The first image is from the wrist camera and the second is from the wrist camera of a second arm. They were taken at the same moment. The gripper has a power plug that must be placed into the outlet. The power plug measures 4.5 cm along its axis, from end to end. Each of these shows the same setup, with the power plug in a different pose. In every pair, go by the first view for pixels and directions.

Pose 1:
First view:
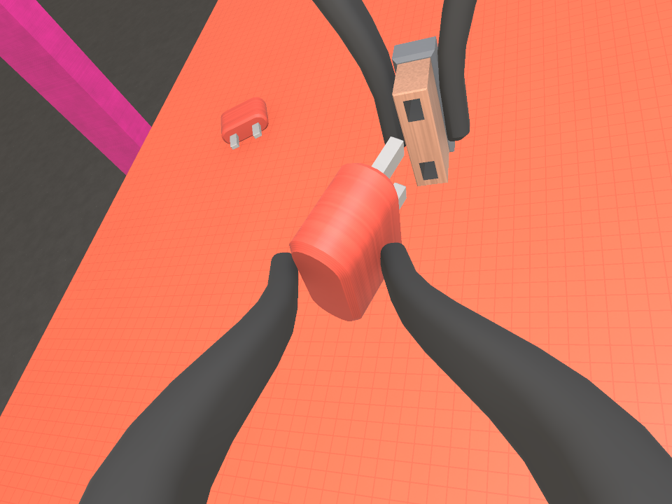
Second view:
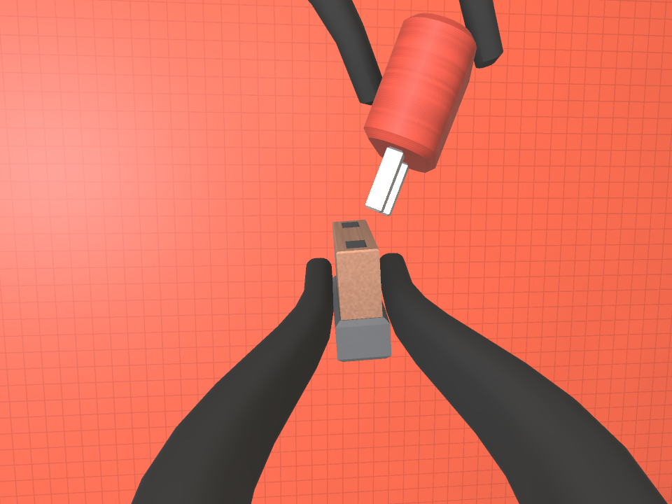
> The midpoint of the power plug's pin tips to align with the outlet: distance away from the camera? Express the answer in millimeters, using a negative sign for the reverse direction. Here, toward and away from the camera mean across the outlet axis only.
-7.4

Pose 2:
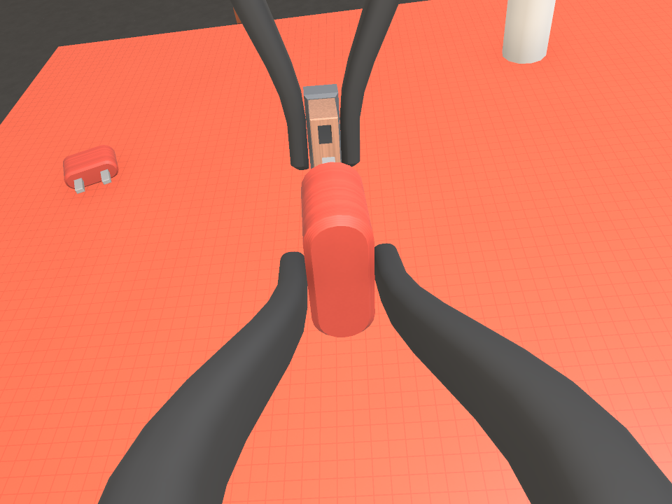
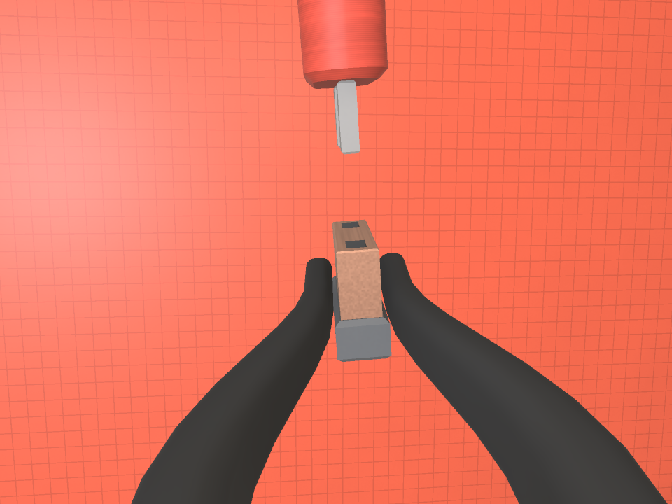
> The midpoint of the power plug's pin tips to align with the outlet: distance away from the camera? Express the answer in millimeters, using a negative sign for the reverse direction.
0.0

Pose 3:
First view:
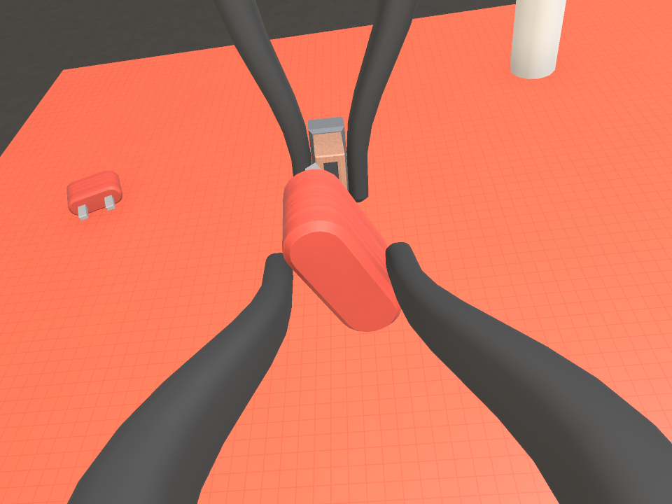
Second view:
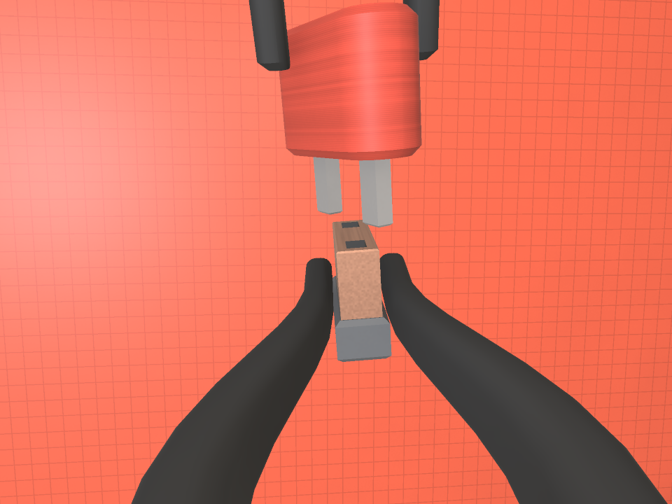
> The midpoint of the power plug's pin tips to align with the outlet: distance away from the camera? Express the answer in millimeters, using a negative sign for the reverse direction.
4.6

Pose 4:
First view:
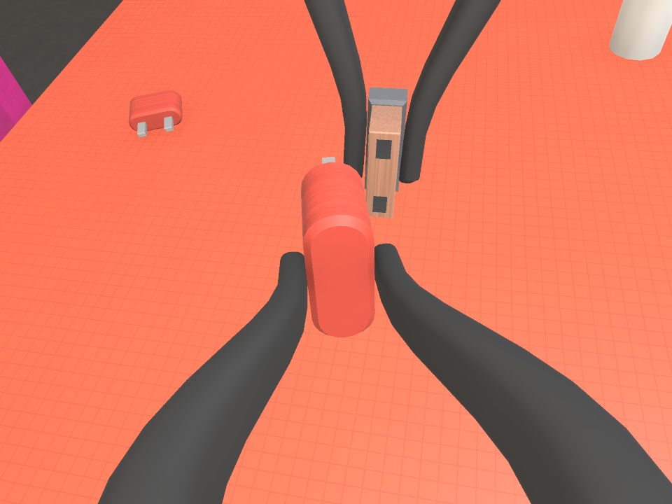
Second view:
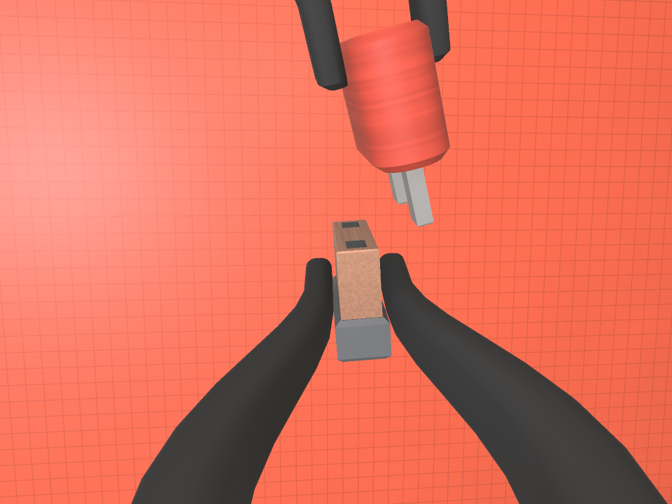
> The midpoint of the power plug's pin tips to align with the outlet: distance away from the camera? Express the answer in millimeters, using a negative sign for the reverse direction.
-6.6
